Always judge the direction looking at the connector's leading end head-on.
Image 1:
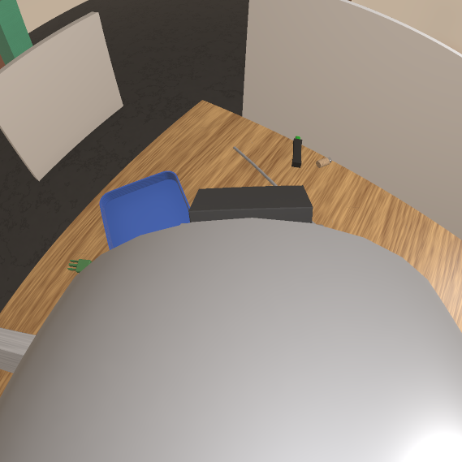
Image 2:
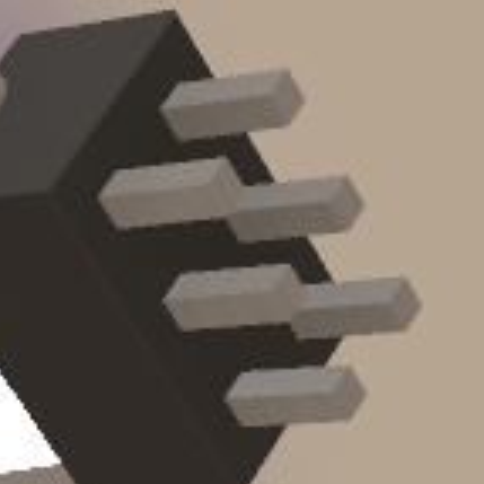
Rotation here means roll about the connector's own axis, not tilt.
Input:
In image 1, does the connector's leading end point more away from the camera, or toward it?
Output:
Away
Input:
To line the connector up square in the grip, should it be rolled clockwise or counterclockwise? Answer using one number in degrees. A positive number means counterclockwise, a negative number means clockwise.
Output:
+3
